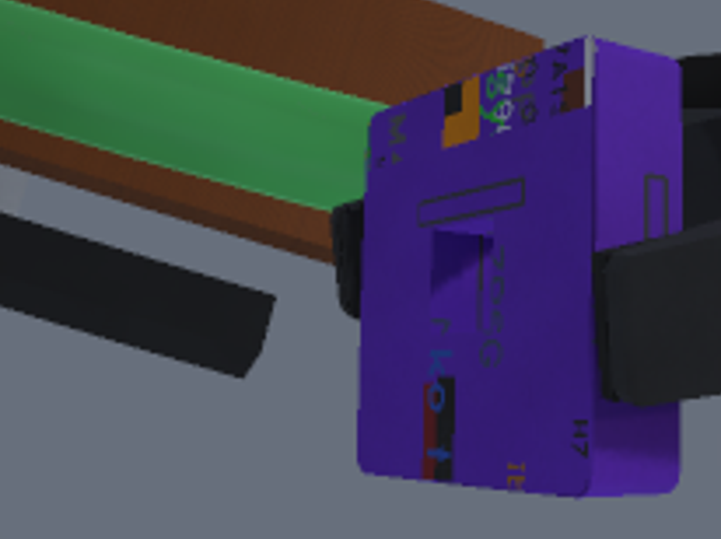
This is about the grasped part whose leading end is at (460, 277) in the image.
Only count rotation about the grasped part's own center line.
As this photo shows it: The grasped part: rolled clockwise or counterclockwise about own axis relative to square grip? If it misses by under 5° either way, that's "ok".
counterclockwise

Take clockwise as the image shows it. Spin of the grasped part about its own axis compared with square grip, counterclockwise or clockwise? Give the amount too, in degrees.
counterclockwise, 11°

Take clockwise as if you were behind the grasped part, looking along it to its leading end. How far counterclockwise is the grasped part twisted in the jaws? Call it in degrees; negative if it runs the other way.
-11
